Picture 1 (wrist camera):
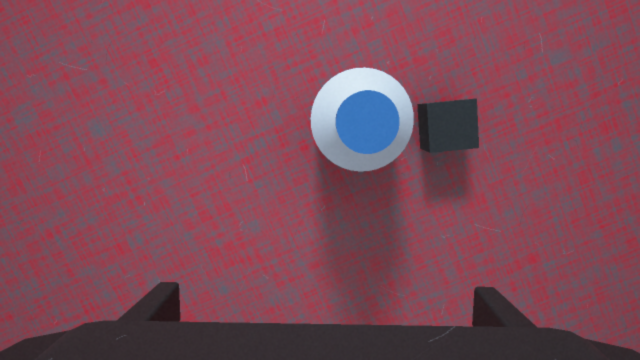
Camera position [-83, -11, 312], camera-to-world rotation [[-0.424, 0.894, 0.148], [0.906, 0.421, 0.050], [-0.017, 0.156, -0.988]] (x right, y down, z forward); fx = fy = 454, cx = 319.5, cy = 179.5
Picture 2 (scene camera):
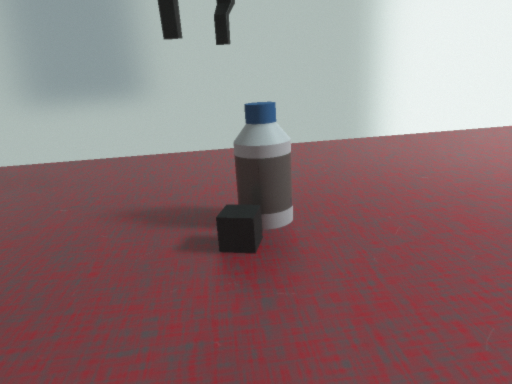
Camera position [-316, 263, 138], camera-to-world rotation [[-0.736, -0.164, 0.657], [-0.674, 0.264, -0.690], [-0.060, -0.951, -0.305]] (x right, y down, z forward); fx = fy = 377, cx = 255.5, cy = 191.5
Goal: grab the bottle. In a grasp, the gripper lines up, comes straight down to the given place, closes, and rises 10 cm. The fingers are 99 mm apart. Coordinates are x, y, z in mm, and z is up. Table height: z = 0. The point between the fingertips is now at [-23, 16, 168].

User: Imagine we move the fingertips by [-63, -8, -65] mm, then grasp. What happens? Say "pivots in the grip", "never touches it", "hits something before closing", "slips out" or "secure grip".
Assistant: secure grip

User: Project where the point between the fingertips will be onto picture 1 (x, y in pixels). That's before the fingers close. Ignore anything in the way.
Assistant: [368, 118]

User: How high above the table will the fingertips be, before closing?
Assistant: 102 mm
